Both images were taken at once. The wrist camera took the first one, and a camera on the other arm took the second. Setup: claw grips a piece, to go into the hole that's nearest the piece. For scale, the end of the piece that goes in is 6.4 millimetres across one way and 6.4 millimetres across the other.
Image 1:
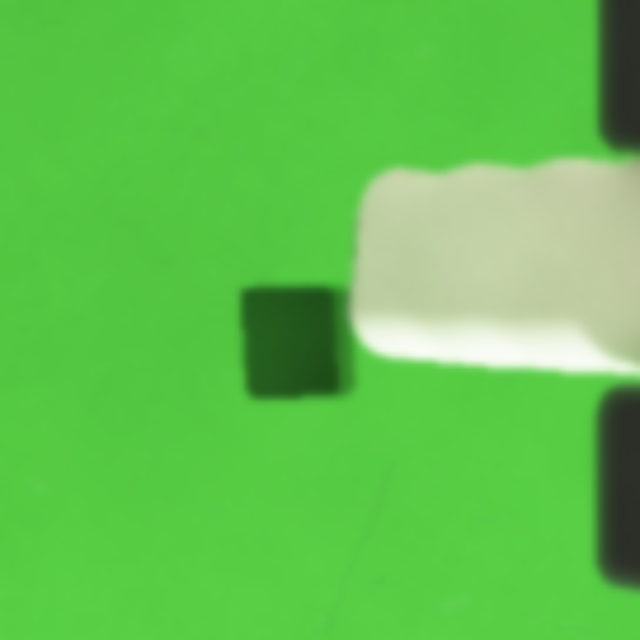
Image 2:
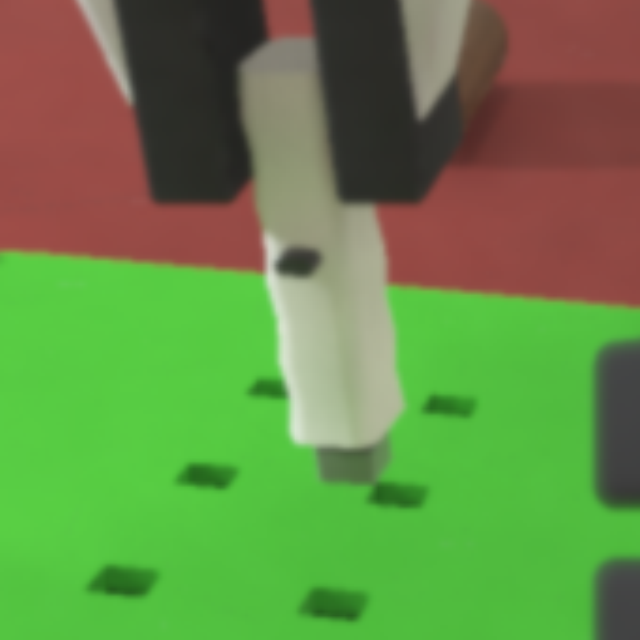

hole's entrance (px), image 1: [298, 339]
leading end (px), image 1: [402, 268]
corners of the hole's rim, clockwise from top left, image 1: [238, 282], [350, 279], [357, 396], [245, 401]
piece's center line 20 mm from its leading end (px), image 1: [592, 269]
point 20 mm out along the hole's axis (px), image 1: [422, 314]
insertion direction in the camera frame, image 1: [-0.43, 0.03, 0.90]
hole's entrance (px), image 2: [334, 603]
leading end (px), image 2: [356, 470]
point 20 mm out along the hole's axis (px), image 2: [331, 434]
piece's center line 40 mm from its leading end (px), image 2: [303, 103]
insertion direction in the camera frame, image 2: [-0.04, 0.88, 0.48]
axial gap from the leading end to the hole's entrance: 16 mm
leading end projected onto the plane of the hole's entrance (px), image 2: [358, 608]
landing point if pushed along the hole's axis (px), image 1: [303, 293]
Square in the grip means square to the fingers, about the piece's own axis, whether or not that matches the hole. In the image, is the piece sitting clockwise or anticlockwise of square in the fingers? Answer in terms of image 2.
clockwise
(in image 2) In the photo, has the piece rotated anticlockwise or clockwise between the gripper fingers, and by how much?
It has rotated 6° clockwise between the fingers.
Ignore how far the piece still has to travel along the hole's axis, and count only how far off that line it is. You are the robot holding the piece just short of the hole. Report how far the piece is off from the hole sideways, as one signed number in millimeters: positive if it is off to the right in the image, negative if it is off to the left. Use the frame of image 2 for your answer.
+3 mm
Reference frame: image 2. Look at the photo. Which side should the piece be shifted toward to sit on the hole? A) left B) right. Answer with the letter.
A
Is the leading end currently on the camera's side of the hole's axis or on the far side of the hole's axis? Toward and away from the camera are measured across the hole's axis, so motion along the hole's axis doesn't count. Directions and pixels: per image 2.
camera's side
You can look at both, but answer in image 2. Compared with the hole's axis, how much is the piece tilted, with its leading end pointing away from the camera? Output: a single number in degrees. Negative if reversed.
4
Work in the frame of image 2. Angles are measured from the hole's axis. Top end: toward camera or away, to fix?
away
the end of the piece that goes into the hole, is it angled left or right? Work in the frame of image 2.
right
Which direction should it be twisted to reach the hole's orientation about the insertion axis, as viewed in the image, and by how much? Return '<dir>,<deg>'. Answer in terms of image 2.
counterclockwise,7
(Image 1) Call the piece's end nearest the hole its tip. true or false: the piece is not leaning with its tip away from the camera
true
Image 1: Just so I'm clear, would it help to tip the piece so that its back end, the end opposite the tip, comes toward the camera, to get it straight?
Yes
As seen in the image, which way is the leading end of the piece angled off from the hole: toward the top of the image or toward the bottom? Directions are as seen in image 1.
top
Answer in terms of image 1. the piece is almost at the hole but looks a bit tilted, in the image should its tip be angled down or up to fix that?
its tip should be angled down.
